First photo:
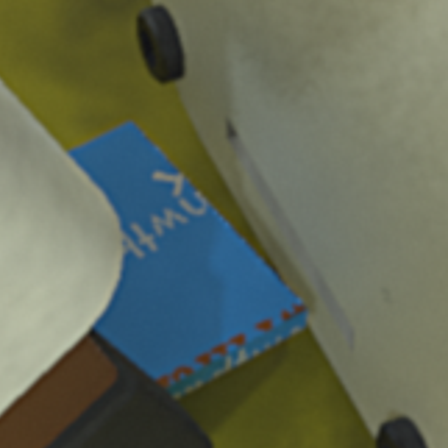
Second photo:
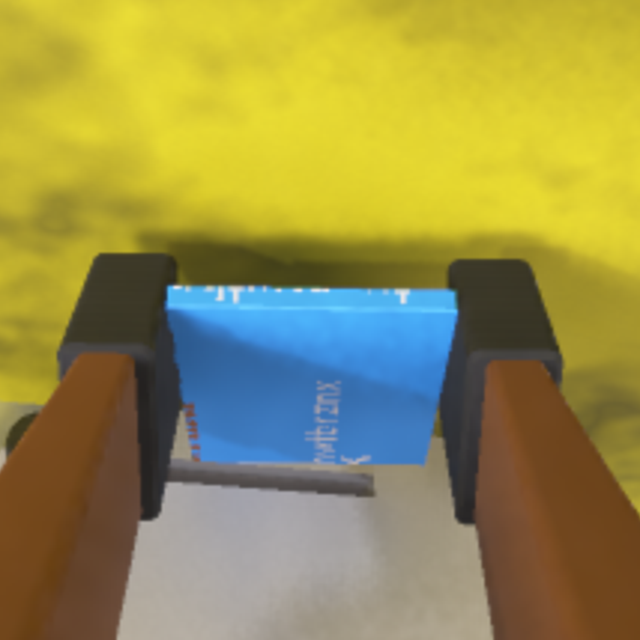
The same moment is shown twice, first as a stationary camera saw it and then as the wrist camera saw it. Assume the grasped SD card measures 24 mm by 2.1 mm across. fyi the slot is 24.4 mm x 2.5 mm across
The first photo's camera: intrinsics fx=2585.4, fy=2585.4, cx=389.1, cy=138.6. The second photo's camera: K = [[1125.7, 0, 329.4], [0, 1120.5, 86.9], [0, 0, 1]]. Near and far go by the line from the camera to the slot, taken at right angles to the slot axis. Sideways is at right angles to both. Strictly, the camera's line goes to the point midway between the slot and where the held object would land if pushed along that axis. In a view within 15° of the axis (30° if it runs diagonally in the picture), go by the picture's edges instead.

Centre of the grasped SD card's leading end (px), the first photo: (217, 220)
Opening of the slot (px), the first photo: (288, 230)
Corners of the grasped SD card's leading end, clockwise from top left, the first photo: (132, 120), (309, 308), (307, 325), (132, 138)
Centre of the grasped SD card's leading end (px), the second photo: (309, 454)
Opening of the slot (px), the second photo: (263, 477)
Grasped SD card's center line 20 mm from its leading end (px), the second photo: (310, 365)
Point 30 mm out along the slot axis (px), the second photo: (331, 342)
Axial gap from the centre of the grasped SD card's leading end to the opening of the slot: 4.3 mm
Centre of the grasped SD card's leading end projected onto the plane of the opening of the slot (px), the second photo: (300, 470)
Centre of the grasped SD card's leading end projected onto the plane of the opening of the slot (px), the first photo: (267, 205)
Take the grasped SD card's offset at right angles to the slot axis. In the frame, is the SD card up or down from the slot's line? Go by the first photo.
It's up from the line in the frame.
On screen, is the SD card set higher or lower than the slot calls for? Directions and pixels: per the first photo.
higher
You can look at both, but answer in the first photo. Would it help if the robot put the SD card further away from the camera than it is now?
No
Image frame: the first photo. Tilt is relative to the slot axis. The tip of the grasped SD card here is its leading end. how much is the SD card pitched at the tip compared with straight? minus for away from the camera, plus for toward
-8°
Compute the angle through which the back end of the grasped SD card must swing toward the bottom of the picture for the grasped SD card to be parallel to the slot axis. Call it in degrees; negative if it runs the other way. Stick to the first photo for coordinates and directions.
-10
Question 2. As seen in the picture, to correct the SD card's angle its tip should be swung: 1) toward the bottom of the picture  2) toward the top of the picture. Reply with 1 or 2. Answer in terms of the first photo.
1
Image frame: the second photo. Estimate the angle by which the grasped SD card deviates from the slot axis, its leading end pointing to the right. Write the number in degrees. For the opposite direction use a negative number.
11
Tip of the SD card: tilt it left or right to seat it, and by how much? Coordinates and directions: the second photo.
Left by 11°
